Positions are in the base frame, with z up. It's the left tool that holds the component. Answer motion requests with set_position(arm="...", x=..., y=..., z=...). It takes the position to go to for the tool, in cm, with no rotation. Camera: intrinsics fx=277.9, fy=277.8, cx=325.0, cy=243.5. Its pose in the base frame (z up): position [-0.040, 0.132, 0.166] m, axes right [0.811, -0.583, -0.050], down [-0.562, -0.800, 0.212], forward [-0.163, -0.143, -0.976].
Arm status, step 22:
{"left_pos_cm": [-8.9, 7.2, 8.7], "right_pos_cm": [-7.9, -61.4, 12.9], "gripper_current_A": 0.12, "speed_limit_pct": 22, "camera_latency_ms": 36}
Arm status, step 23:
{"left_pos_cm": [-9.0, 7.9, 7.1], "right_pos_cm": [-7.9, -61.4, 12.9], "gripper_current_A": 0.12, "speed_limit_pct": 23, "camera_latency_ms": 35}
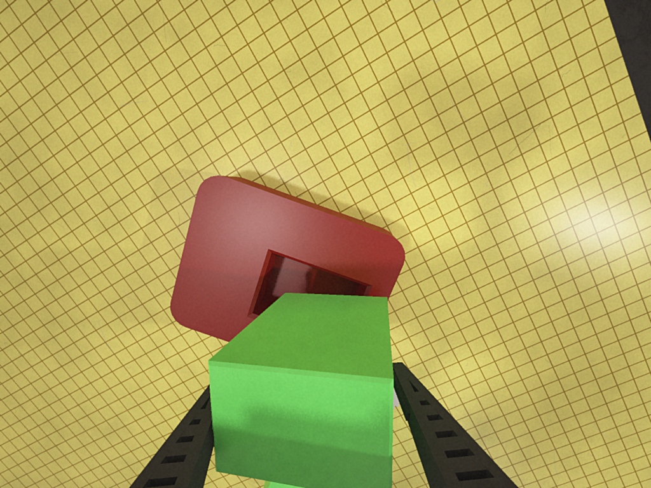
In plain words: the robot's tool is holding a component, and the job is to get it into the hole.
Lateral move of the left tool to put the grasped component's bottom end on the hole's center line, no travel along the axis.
set_position(arm="left", x=-9.5, y=9.8, z=7.1)

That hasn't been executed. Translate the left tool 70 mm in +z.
set_position(arm="left", x=-9.0, y=7.9, z=14.1)
